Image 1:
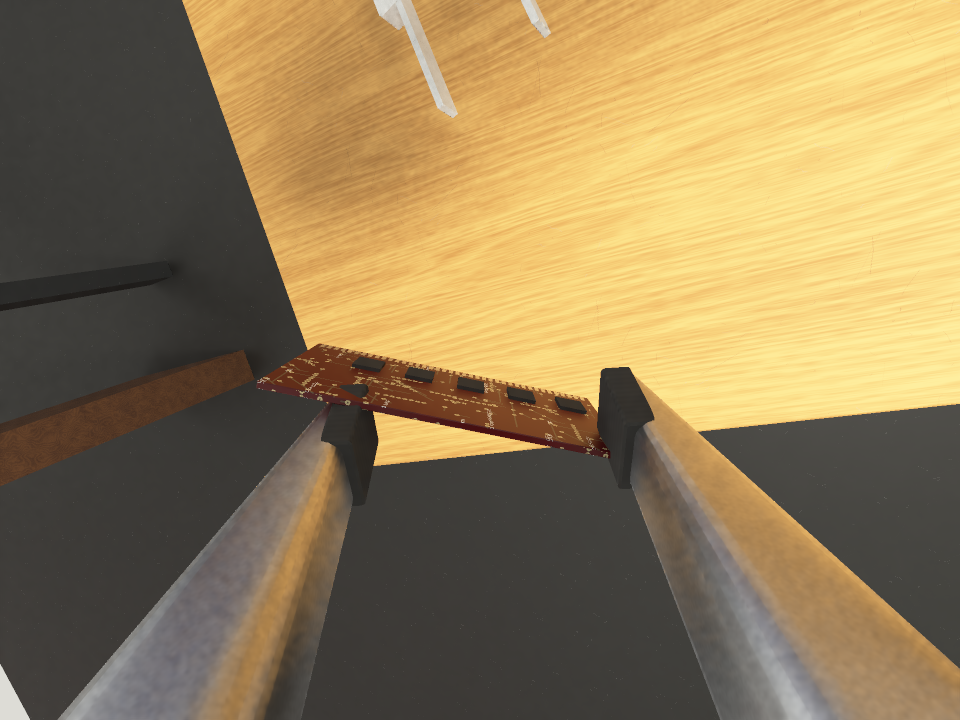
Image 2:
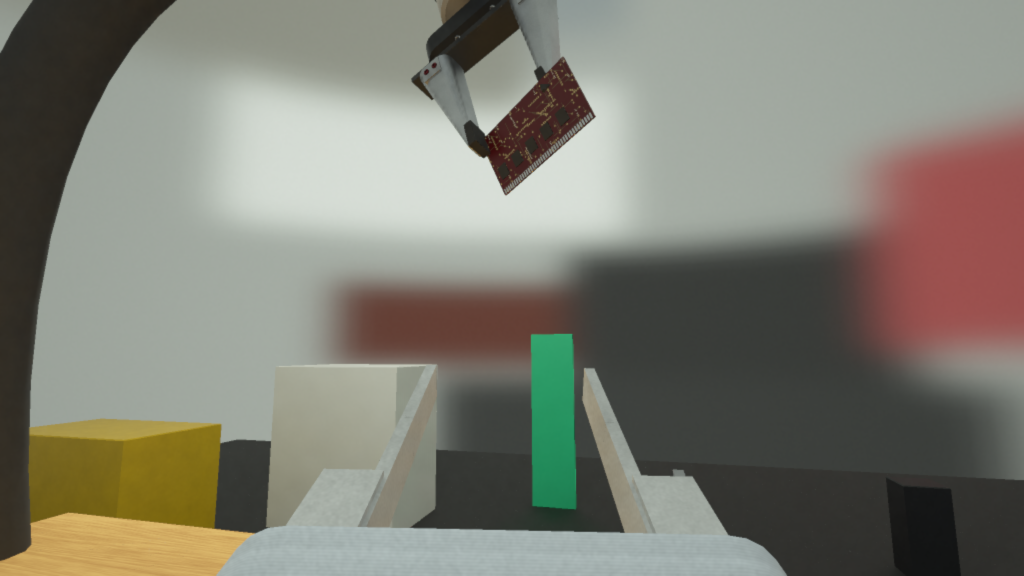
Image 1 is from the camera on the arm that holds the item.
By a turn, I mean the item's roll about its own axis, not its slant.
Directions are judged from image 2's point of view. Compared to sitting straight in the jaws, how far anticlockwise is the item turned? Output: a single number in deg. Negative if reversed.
+16

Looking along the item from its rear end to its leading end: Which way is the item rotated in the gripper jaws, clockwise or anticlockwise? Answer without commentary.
clockwise

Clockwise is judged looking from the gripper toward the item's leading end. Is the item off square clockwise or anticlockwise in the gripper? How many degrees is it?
clockwise, 16°

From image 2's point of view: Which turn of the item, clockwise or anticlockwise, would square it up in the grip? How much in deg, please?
clockwise, 16°
